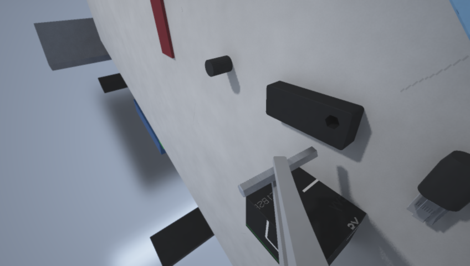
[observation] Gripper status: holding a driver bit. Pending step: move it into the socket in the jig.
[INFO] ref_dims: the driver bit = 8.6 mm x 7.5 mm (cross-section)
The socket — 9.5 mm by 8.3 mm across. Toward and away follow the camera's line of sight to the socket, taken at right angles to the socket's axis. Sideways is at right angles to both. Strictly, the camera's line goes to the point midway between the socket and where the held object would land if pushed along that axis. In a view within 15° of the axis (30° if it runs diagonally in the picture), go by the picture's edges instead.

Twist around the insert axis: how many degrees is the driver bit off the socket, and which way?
9°, clockwise
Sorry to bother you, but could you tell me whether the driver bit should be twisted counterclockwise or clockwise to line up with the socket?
Counterclockwise
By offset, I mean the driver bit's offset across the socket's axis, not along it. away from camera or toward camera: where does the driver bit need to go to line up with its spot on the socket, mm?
toward camera, 19.1 mm
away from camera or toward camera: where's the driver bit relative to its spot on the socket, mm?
away from camera, 19.1 mm
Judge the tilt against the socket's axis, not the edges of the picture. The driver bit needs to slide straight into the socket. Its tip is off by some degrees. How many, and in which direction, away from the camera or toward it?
10 degrees, toward the camera.
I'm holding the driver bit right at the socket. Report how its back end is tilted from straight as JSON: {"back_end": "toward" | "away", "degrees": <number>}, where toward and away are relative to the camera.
{"back_end": "away", "degrees": 10}
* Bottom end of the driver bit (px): (313, 151)
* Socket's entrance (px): (332, 122)
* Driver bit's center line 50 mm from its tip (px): (248, 187)
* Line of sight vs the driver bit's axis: 56°
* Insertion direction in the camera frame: [0.79, -0.38, 0.47]
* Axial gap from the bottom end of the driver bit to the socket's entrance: 8.1 mm
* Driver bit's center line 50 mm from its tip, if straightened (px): (257, 190)
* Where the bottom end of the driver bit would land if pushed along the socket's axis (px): (320, 146)
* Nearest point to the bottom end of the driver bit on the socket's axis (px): (324, 127)
